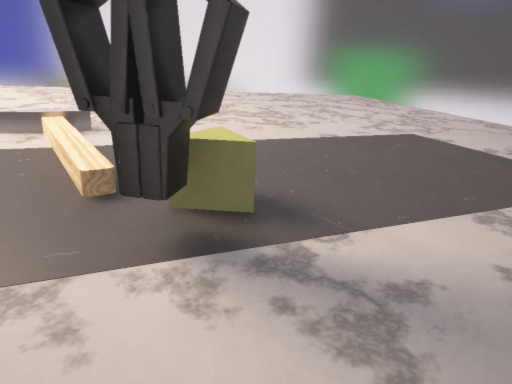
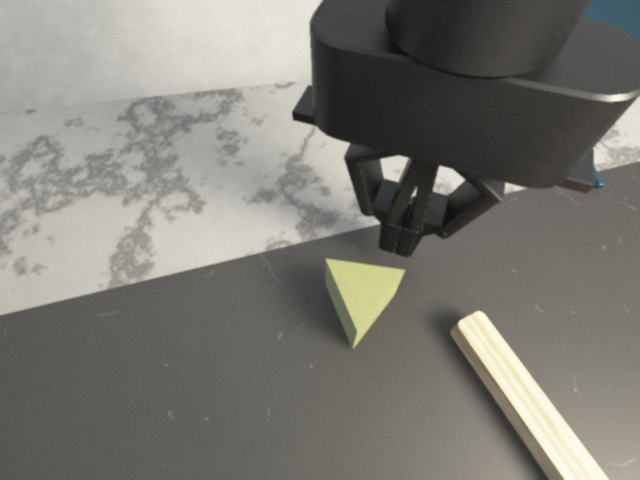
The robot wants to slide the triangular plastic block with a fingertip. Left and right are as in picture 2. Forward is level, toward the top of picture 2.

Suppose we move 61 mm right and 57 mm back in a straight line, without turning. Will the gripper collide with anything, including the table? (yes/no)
no
